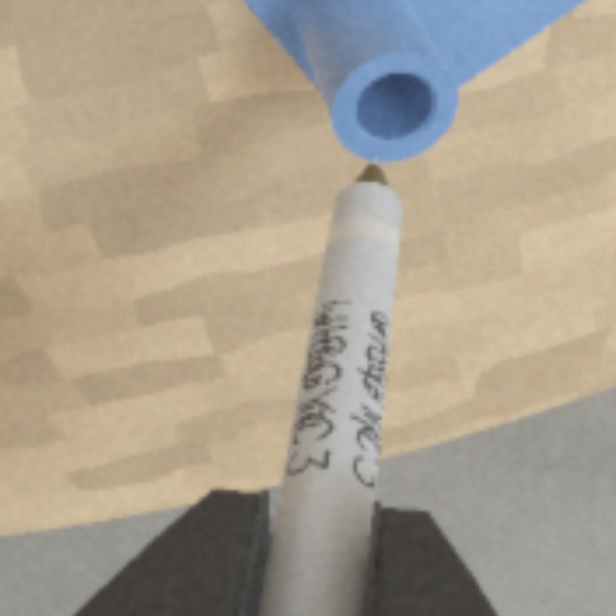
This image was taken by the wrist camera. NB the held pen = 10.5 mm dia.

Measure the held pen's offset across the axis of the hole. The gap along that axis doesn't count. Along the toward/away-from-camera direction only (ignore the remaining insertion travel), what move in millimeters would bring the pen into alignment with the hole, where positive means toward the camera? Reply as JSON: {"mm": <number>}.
{"mm": 7.3}
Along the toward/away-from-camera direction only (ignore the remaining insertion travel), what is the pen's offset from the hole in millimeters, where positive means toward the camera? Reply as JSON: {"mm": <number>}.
{"mm": -7.3}
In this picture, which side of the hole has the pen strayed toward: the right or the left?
It has strayed toward the left.
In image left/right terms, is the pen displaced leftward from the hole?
Yes
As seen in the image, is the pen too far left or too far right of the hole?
Too far left
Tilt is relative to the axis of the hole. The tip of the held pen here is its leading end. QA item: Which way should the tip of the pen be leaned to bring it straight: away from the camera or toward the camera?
The tip should be leaned 8° toward the camera.
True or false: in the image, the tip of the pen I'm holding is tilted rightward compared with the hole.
True
